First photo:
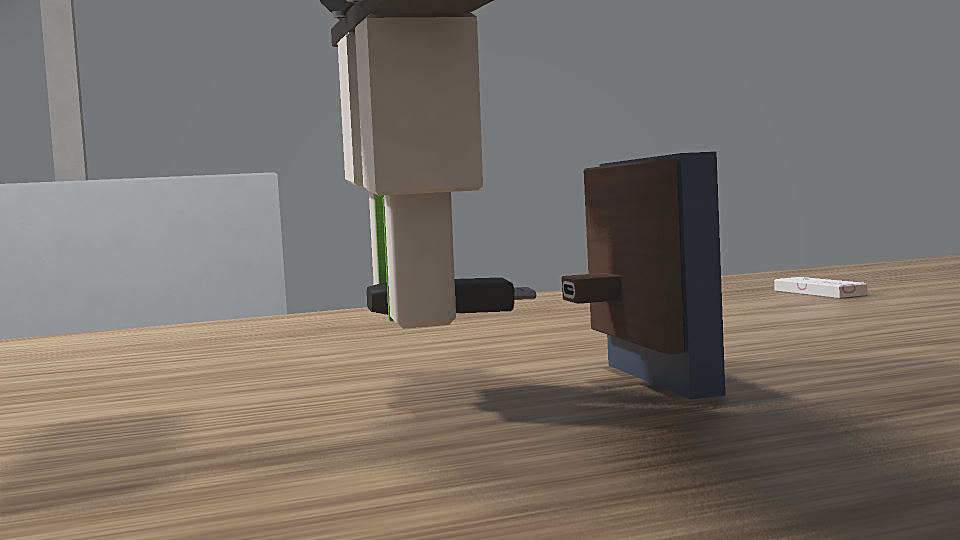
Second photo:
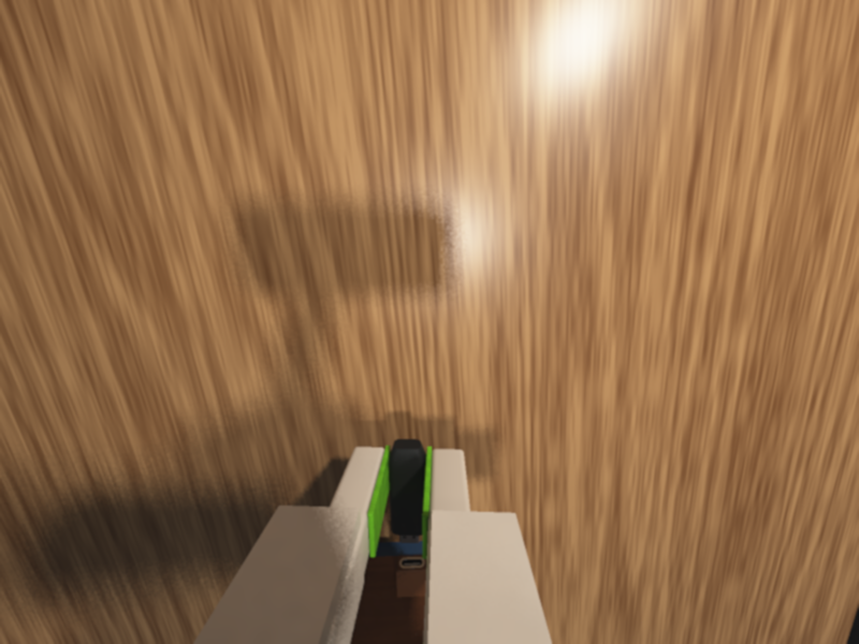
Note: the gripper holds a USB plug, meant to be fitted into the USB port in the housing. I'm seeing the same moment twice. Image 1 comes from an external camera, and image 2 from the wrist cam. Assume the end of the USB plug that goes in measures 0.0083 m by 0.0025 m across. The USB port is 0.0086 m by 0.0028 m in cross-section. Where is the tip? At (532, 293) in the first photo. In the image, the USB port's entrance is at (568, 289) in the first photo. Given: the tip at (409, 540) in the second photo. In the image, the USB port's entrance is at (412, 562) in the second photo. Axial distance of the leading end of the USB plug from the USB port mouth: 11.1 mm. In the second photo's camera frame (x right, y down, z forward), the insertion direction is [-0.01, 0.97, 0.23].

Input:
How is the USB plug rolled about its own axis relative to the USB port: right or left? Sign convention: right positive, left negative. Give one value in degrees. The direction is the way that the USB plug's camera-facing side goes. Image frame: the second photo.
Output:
-4
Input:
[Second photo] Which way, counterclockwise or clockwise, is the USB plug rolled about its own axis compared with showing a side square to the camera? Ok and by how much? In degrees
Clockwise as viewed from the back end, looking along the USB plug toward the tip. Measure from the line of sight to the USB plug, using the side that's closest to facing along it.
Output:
Clockwise, 7°
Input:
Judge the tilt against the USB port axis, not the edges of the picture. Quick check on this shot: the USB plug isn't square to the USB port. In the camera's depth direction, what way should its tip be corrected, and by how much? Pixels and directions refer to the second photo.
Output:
Toward the camera, 2°
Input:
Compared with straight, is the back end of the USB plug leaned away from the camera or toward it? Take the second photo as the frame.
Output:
Toward the camera
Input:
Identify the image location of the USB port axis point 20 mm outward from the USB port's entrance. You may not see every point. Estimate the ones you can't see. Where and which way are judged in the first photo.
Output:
(500, 295)
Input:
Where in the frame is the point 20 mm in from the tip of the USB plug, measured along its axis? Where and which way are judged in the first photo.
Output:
(461, 295)
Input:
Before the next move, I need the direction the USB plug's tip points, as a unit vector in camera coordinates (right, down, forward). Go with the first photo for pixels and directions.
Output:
[0.97, -0.03, 0.25]
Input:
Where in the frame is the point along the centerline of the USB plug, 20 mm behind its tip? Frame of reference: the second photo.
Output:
(408, 500)
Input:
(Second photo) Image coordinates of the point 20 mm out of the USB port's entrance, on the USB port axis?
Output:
(411, 522)
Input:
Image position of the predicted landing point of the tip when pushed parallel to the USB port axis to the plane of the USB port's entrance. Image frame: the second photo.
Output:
(409, 562)
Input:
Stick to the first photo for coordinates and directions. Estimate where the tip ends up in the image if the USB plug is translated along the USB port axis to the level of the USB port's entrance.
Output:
(569, 290)
